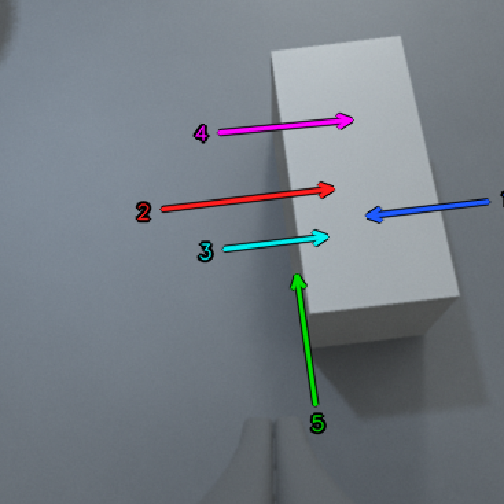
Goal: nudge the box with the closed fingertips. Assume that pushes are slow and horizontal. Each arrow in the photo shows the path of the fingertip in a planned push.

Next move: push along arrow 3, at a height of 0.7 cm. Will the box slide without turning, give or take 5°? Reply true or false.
false
